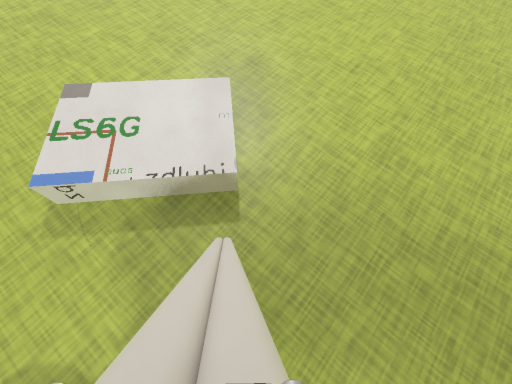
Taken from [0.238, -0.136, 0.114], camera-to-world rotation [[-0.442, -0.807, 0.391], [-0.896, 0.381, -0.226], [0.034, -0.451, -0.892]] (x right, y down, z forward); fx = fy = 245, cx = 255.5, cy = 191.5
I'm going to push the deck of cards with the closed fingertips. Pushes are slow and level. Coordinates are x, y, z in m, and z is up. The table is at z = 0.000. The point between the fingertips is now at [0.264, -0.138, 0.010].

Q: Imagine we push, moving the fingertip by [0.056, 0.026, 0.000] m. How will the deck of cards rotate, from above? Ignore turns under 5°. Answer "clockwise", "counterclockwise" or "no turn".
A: clockwise
